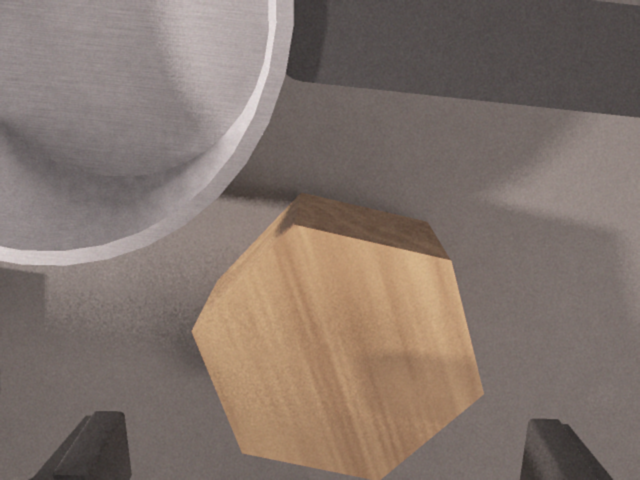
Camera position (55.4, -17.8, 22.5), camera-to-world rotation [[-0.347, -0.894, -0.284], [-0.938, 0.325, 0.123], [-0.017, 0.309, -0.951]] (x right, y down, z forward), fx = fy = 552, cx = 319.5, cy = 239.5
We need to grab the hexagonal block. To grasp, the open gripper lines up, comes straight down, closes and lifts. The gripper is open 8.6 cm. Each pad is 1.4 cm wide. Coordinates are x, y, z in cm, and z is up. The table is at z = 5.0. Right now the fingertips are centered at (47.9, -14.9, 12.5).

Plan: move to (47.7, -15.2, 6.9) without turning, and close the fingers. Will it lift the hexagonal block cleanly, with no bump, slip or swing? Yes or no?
Yes

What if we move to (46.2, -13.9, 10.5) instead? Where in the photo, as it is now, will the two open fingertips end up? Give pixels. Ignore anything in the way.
(149, 457) and (474, 464)

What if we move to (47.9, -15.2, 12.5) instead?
(140, 440) and (535, 447)
